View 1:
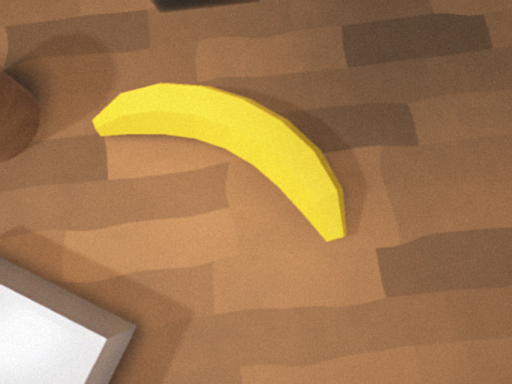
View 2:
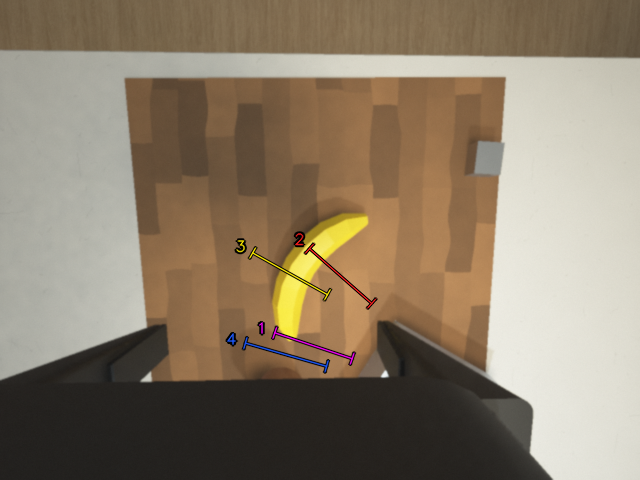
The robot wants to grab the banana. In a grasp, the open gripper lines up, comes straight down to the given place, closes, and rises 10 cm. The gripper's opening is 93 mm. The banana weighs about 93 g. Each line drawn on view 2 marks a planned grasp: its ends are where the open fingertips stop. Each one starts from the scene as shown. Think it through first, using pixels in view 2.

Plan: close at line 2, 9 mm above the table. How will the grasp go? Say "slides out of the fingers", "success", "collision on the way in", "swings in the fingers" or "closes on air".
Open fingertips: (309, 248) and (371, 303)
Way in: a finger hits the banana at (303, 255).
Answer: collision on the way in

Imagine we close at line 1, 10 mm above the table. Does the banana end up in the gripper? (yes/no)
Open fingertips: (274, 332) and (352, 358)
Way in: clear.
The fingers overlap it by 8 mm from their tips.
They only catch its edge, so the first finger pushes it aside.
Answer: no
